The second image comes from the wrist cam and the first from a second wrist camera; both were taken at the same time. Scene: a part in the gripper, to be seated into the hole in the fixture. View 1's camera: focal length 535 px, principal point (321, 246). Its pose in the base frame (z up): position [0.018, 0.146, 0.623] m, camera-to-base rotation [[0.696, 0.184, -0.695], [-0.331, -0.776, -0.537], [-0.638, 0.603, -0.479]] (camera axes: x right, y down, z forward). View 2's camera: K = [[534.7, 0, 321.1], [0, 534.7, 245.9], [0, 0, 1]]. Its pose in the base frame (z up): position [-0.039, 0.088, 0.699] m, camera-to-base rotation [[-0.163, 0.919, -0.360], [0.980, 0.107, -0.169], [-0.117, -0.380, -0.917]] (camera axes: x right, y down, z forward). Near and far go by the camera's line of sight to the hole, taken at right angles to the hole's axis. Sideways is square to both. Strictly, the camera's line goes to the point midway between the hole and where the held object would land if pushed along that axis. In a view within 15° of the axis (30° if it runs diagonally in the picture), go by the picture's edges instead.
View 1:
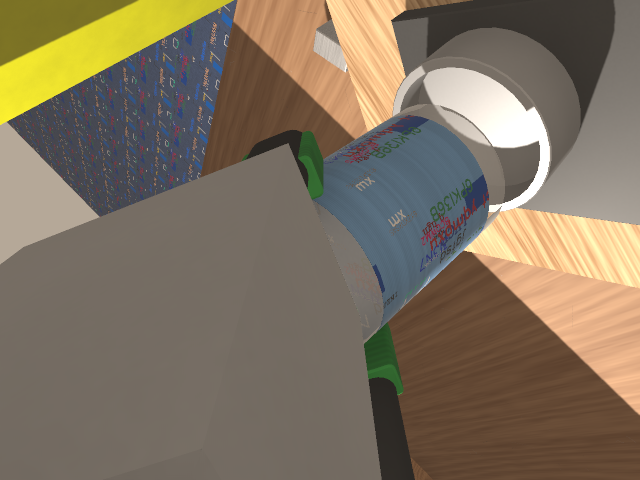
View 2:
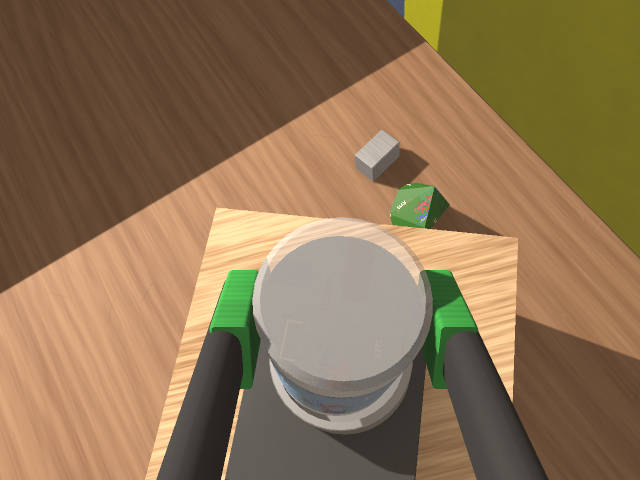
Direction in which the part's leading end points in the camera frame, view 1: [0.68, -0.51, 0.53]
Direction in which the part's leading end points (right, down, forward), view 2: [0.00, 0.38, 0.93]
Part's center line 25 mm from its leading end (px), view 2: (337, 338)
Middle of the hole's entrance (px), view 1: (464, 141)
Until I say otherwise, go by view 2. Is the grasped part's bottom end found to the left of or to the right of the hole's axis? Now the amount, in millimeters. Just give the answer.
0.0 mm
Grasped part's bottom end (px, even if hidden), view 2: (335, 353)
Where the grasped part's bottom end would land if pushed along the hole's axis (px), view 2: (339, 362)
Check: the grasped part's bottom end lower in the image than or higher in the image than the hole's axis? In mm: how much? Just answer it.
2.8 mm lower
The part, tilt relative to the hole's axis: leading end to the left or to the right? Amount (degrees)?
7 deg left
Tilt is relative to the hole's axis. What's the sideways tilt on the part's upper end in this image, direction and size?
Right, 7°
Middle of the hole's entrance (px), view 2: (339, 355)
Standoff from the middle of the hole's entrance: 17.7 mm
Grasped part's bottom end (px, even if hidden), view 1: (442, 170)
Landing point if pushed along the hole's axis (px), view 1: (471, 140)
